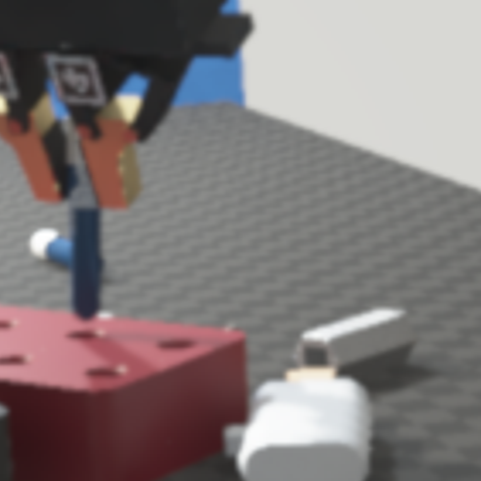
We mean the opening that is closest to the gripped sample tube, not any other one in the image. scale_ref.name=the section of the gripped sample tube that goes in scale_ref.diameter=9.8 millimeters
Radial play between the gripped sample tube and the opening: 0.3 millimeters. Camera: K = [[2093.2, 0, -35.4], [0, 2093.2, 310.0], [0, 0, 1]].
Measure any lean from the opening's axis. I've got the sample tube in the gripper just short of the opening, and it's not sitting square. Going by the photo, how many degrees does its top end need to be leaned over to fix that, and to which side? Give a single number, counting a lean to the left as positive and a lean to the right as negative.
4°
